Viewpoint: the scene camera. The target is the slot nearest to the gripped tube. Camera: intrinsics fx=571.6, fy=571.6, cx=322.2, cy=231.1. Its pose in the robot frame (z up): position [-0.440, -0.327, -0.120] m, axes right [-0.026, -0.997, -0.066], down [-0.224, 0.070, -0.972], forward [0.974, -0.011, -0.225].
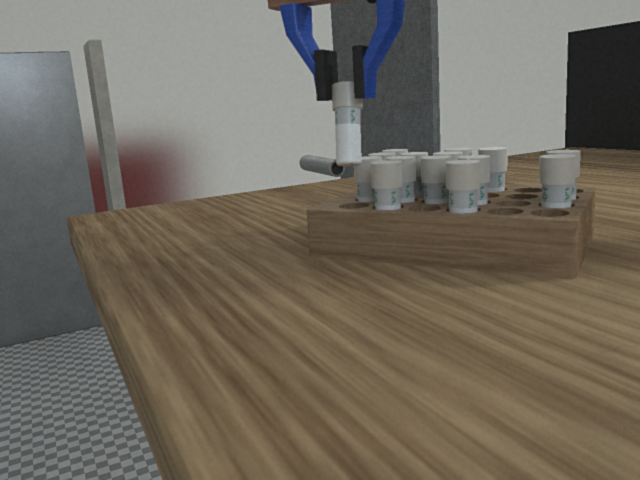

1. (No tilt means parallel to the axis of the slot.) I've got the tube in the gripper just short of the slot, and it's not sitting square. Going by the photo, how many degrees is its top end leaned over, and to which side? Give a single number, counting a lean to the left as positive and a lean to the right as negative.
-2°
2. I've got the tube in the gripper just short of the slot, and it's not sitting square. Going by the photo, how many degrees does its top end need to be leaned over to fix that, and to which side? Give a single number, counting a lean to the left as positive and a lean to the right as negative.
2°
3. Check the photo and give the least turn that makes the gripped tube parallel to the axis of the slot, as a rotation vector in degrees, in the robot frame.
[-3, -14, 0]
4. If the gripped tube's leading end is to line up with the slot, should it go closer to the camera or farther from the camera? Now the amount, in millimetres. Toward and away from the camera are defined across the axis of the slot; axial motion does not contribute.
Hard to tell from this view: probably between 6.0 mm closer and 9.0 mm farther. I'd look again from closer, or from another side.
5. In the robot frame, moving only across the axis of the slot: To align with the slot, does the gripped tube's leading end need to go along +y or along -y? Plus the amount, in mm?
-y, 1.9 mm
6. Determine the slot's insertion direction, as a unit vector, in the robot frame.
[0.00, 0.00, -1.00]
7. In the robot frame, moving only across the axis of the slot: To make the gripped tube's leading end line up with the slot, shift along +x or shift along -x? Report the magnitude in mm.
Hard to tell from this view: somewhere between 3.0 mm -x and 11.0 mm +x. A closer look or another angle would help.
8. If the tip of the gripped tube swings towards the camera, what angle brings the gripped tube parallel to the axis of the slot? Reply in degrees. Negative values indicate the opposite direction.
-14
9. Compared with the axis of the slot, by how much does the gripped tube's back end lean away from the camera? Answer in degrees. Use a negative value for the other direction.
14
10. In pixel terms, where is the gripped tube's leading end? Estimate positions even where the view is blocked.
(348, 164)
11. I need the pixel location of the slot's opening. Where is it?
(353, 205)
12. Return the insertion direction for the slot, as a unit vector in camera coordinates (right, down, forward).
[0.07, 0.97, 0.23]
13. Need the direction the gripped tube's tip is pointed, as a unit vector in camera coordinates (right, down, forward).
[0.02, 1.00, -0.02]
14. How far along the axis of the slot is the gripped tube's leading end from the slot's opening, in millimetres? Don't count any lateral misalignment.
26.4 mm
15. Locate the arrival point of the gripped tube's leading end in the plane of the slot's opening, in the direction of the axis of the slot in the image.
(351, 206)
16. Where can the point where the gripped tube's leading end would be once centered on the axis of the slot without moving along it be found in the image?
(351, 164)
